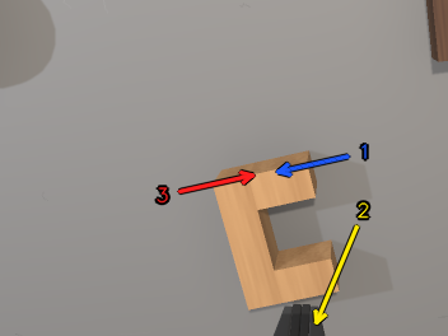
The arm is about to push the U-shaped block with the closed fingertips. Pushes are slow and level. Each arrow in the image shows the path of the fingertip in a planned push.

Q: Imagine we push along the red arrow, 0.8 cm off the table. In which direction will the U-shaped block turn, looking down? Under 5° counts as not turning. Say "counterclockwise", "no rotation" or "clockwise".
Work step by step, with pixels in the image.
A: The push goes from (180, 191) to (252, 175).
In the image, it goes mostly right.
The center of mass is at (272, 230).
The push's line passes above the center of mass.
Pushing right, above the center of mass, turns it clockwise.
Answer: clockwise
